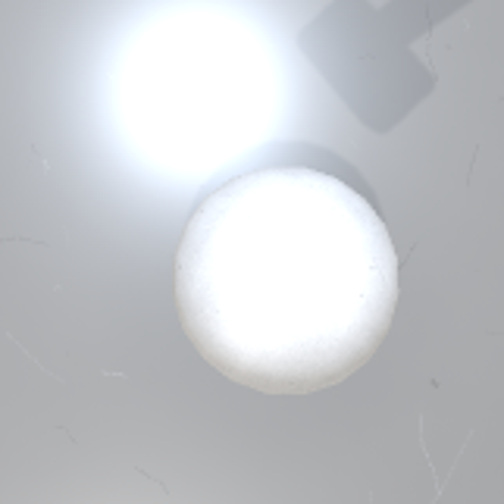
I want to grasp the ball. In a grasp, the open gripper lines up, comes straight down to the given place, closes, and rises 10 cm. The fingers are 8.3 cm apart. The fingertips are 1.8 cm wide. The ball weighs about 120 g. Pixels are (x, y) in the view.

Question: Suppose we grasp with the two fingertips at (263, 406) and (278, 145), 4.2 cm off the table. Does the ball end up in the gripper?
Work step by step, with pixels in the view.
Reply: Way in: clear.
The fingers overlap it by 3.1 cm from their tips.
Width at the pads: 7.0 cm
Once gripped, the pads press on it about 10° from head-on.
Weight: about 120 g
Center of mass: (284, 278), 0.5 cm horizontally from the middle of where it's gripped
The pads can hold that.
Answer: Yes
